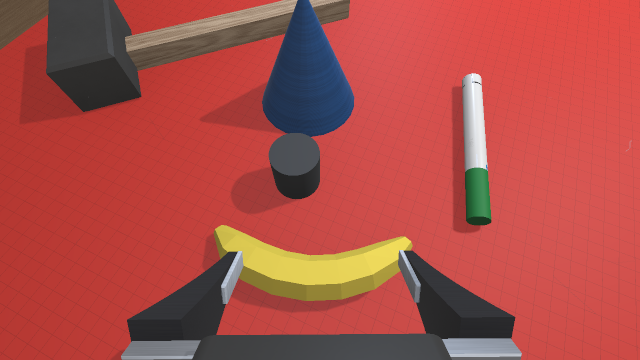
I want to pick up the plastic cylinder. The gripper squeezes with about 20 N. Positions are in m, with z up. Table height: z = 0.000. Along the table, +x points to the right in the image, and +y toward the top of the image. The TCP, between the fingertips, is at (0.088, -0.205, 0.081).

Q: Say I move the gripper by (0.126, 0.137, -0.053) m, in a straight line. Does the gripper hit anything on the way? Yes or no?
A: No
